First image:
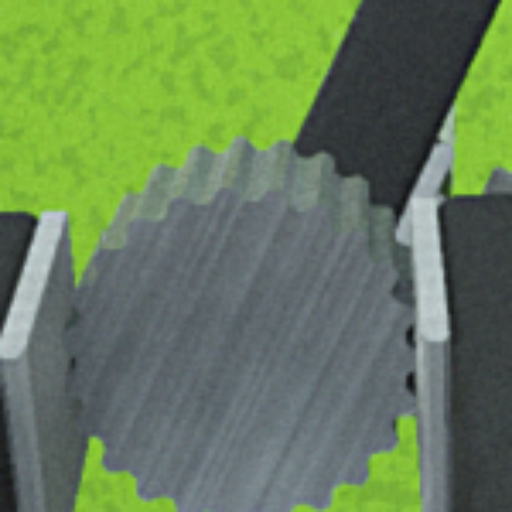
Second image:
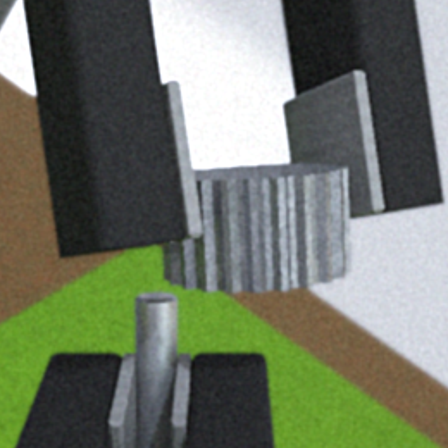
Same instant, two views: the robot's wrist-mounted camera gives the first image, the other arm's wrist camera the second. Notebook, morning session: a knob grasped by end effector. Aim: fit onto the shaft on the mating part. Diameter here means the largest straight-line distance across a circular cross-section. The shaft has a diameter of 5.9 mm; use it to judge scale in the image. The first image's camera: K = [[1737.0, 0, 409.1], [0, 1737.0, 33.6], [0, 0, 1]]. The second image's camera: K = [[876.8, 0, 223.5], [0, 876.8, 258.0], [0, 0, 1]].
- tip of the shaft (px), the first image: (399, 386)
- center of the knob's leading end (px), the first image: (254, 293)
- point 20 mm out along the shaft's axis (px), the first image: (387, 504)
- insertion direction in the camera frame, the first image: [0.04, -0.20, 0.98]
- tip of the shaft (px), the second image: (155, 295)
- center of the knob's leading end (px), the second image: (257, 272)
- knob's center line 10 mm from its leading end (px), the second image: (253, 197)
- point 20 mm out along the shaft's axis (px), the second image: (154, 148)
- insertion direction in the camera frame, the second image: [0.00, 0.99, 0.15]
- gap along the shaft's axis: 3.7 mm
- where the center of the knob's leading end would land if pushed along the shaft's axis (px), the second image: (256, 300)
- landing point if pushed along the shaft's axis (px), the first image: (260, 277)
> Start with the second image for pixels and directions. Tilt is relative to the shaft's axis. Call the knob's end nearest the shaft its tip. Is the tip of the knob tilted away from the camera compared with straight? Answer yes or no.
yes
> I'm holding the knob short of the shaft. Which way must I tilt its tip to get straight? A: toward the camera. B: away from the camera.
A
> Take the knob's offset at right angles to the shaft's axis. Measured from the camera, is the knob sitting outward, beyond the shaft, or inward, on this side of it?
Inward
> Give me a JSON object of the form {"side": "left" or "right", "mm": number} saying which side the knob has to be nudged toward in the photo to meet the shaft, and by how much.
{"side": "left", "mm": 13.6}
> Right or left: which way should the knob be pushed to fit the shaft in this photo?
It should be pushed to the left.
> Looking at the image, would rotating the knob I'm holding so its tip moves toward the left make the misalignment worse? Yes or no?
No
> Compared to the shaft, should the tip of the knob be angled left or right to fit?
Left.
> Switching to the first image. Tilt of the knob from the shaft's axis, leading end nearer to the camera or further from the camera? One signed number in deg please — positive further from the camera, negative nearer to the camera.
+1
